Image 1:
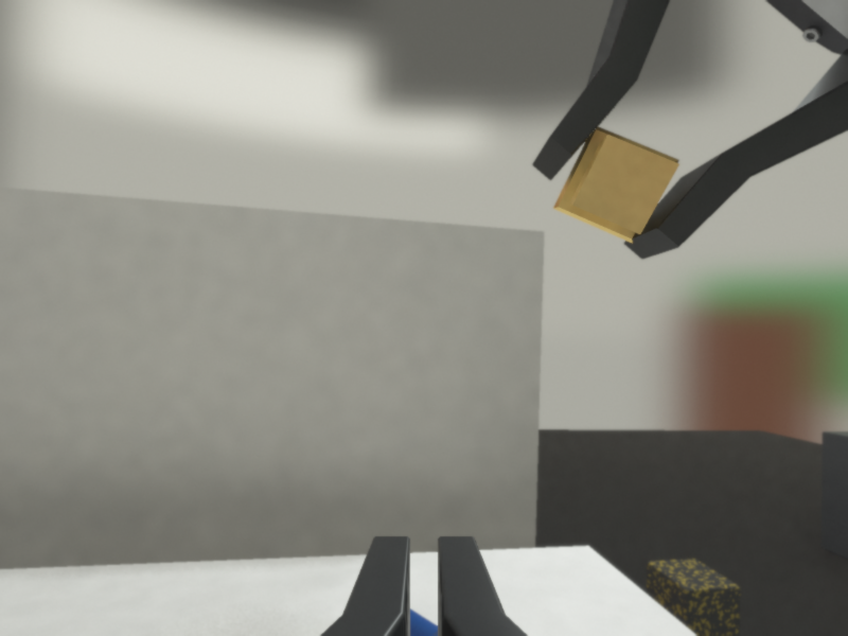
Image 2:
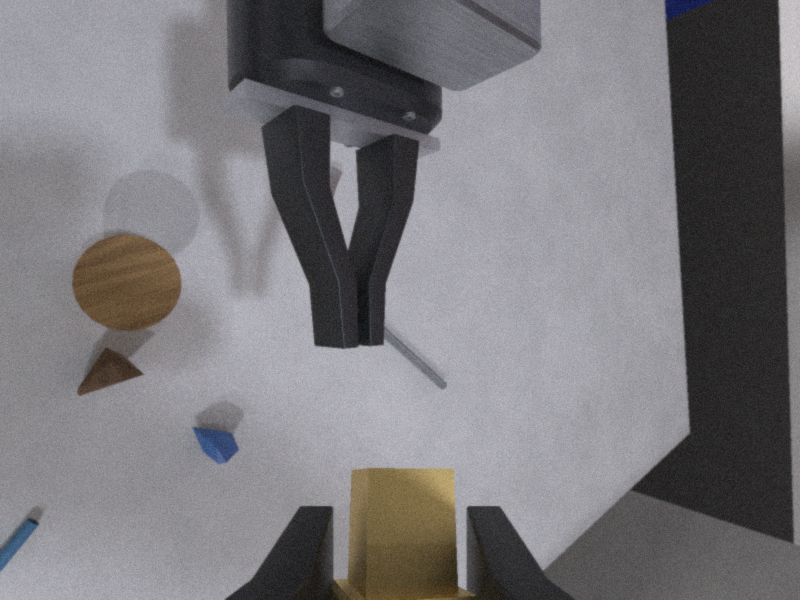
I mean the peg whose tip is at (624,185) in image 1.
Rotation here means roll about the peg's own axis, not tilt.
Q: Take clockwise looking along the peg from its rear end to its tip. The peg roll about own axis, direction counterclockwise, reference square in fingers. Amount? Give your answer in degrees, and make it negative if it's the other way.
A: -16
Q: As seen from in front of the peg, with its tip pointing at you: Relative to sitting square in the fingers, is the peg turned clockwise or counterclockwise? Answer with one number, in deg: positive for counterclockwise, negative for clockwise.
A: 16
